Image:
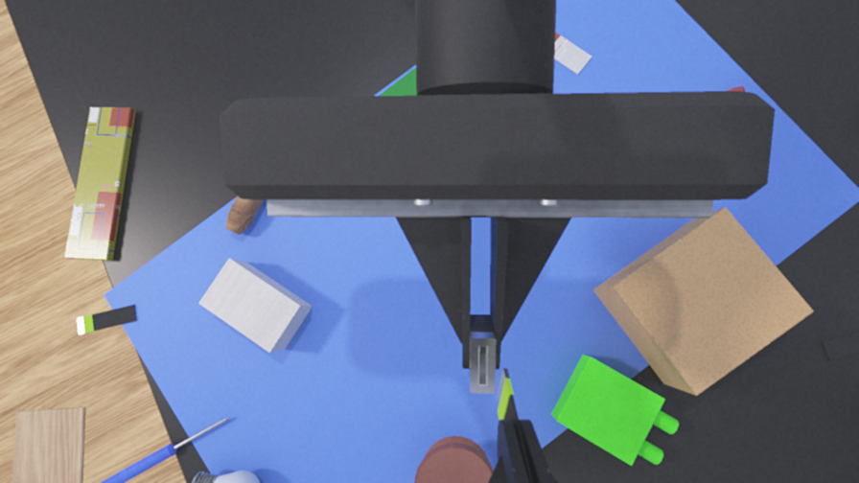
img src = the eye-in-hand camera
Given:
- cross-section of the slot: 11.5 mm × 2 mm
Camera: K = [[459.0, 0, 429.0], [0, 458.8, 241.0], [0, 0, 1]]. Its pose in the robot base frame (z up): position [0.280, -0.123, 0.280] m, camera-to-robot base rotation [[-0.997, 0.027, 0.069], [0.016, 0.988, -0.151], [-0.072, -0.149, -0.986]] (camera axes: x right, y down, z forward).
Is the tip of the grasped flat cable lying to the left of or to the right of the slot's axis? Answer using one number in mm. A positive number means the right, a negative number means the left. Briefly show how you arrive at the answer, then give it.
Leading end at (501, 384), slot at (482, 366)
Gap along the axis ≈ 10.5 mm
Pushed straight in, it lands at (498, 368)
Its miss has a component of 14.6 px to the right
Scale that way ≈ 3.49 px/mm
Offset = 14.6 / 3.49 = 4.2 mm
Answer: 4.2

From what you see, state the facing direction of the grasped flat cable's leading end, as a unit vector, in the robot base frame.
[0.05, -0.51, -0.86]

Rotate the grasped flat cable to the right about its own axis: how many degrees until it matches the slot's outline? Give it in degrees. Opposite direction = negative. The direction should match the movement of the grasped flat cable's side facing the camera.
-9

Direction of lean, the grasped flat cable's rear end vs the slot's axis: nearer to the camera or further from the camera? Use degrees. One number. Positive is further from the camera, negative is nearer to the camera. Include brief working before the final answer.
Leading end at (501, 384)
10 mm back along its center line: (507, 411)
If it were straight, that would be at (505, 403)
The difference has a component of 9.4 px further from the camera
At about 3.86 px/mm, that's 9.4 / 3.86 = 2.4 mm
Its rear end leans asin(2.4 / 10) = 14° that way, so its leading end points nearer to the camera
Answer: 14

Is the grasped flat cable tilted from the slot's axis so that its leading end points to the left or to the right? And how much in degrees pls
left, 1°

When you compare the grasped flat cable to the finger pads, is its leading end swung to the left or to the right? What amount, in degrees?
0°

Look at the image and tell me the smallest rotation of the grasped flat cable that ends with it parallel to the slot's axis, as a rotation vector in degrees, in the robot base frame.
[14, 3, -1]

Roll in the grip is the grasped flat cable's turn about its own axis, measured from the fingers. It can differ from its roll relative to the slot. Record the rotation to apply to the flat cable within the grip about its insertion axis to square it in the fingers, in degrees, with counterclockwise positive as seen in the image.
+9°

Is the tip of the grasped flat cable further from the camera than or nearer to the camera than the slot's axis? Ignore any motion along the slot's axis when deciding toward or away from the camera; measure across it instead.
further

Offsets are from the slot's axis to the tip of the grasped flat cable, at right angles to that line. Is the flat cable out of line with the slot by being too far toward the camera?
No

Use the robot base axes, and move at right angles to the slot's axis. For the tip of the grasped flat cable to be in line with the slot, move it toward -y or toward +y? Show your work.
Move to the right ≈ -4.2 mm, along [-0.99, -0.13, 0.04]
Move further from the camera ≈ -1.3 mm, along [-0.14, 0.95, -0.28]
y: -4.2 × -0.13 + -1.3 × 0.95 = -0.7 mm
Answer: -y

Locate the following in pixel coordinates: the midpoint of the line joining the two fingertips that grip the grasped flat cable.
(511, 433)

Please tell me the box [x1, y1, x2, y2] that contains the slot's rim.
[479, 346, 486, 385]

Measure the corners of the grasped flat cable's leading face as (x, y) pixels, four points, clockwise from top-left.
(503, 368), (507, 368), (499, 400), (495, 400)

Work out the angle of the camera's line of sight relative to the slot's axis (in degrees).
23°

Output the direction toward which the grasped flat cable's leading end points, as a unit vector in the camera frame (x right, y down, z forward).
[0.01, -0.37, 0.93]

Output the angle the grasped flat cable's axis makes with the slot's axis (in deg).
14°
